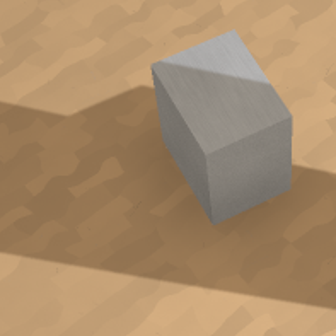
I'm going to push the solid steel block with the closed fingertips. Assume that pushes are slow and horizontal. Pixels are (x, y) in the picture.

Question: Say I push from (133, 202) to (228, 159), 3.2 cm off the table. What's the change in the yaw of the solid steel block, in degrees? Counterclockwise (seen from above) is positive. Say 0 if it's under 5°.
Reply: 20
